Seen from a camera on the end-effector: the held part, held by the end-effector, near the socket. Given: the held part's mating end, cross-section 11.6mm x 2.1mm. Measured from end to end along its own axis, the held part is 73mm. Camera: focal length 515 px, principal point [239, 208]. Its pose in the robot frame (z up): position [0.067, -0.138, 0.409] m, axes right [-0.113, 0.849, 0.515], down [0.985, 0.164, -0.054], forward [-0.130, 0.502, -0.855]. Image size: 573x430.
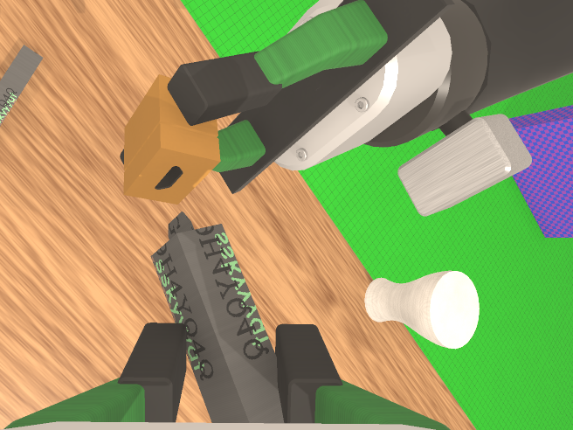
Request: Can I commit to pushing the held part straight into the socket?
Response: Not yet. Tilt the held part's back end 18 deg left and 9 deg towards the camera, pivoting on its tip. Move the held part 1 mm left and 3 mm away from the camera. Then guide it straight in.
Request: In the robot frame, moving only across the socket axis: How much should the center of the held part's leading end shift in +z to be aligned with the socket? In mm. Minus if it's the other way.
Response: -3
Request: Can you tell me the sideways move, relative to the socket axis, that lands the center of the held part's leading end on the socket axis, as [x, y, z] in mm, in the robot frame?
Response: [1.2, -0.1, -2.9]
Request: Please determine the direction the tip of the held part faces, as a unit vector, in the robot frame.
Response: [-0.87, -0.35, -0.35]
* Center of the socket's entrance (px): [170, 178]
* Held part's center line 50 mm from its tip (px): [251, 408]
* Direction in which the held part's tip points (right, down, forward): [-0.38, -0.89, 0.24]
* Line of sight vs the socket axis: 60 deg
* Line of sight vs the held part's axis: 75 deg
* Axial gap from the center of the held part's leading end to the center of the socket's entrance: 13 mm
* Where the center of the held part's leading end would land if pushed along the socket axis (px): [175, 173]
